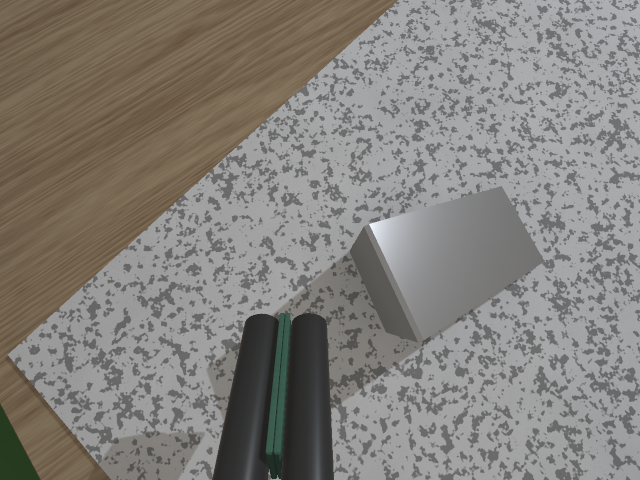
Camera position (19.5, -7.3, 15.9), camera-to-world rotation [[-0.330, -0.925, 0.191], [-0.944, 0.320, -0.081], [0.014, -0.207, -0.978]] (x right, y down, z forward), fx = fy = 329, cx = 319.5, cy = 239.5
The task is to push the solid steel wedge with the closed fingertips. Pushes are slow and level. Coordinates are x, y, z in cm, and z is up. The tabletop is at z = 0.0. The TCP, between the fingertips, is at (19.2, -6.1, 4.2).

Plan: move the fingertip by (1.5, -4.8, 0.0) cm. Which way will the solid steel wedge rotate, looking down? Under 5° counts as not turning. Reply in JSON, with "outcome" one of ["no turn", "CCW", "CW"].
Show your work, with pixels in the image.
The push goes from (286, 327) to (398, 244).
In the image, it goes mostly right.
The center of mass is at (434, 261). Projected to the push's height, it's at (459, 251).
The push's line passes above the center of mass.
Pushing right, above the center of mass, turns it clockwise.
Answer: {"outcome": "CW"}
